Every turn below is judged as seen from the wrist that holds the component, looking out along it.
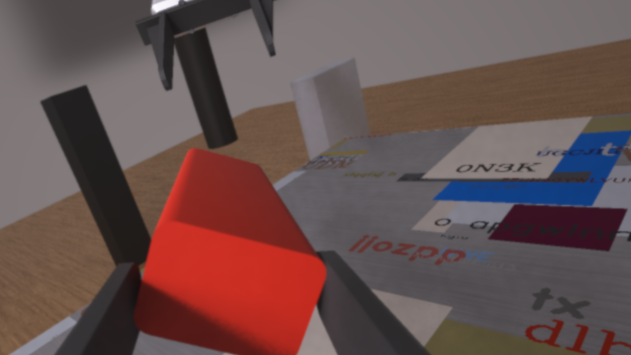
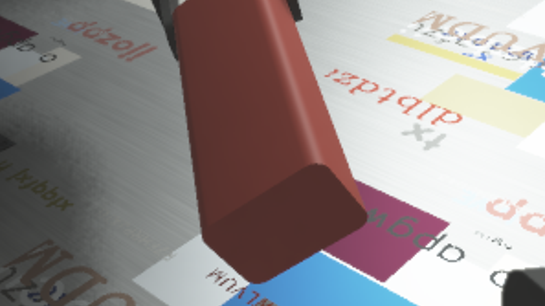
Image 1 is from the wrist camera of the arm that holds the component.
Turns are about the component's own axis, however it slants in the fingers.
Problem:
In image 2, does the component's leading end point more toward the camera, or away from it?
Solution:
Toward
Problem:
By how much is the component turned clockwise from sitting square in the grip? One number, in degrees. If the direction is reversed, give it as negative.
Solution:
19
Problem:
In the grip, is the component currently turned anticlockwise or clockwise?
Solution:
Clockwise
